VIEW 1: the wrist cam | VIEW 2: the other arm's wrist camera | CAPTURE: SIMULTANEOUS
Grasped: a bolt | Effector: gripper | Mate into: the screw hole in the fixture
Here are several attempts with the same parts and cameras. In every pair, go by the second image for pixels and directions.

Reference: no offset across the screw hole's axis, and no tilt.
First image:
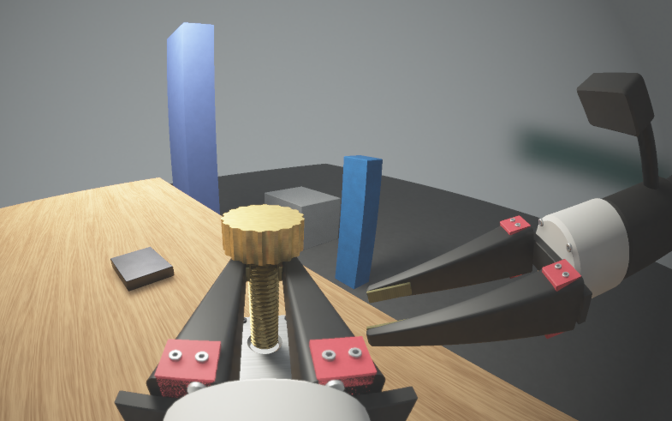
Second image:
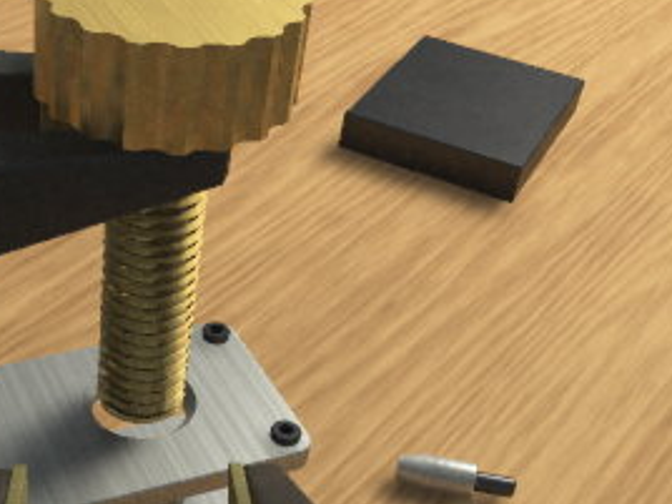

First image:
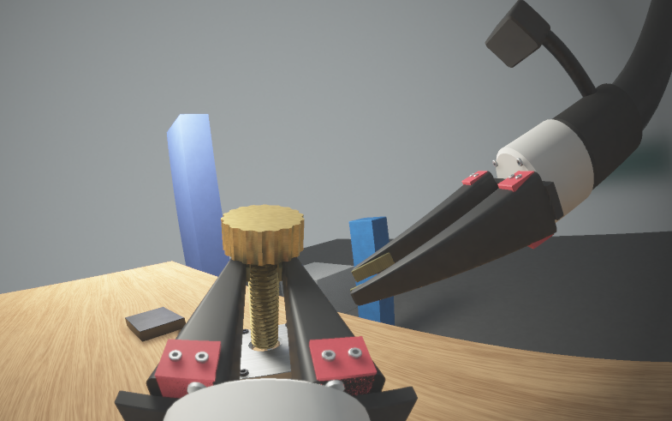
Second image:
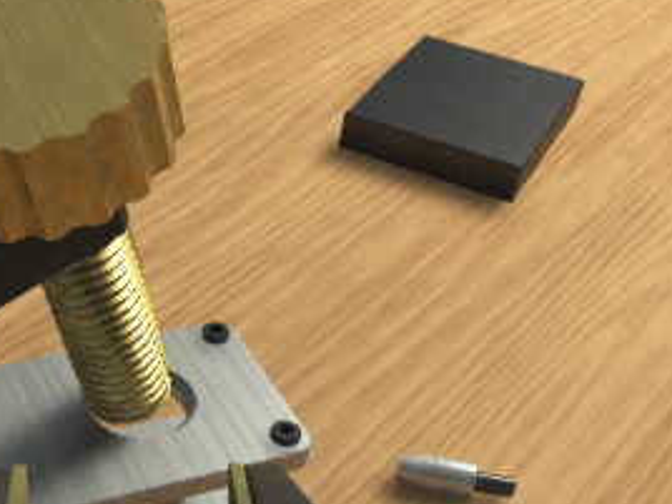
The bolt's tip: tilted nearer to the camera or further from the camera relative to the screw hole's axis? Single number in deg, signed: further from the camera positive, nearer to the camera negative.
13.8
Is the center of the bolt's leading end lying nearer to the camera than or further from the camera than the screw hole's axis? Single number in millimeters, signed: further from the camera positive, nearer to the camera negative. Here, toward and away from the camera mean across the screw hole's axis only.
-1
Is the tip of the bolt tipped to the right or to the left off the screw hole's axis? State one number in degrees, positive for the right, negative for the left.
12.9

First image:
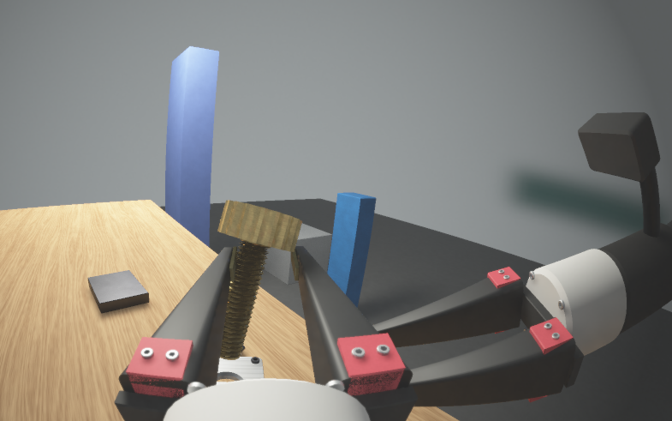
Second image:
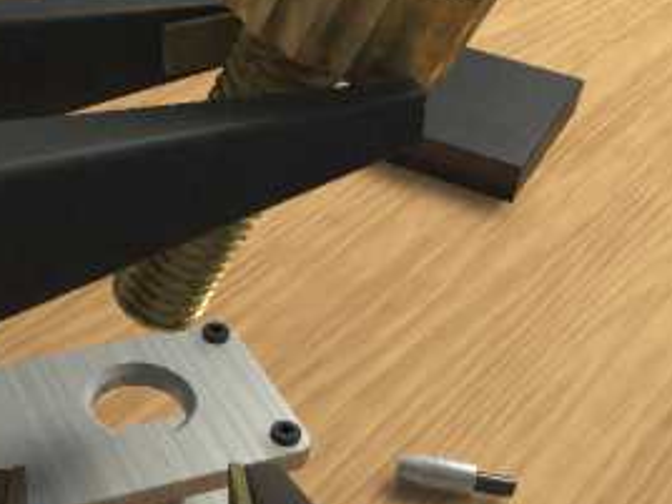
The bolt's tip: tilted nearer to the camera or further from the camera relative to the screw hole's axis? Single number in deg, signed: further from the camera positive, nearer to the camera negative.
5.8
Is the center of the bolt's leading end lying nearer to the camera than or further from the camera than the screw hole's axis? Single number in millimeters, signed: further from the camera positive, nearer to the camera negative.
2
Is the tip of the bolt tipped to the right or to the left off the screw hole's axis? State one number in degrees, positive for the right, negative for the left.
-18.6
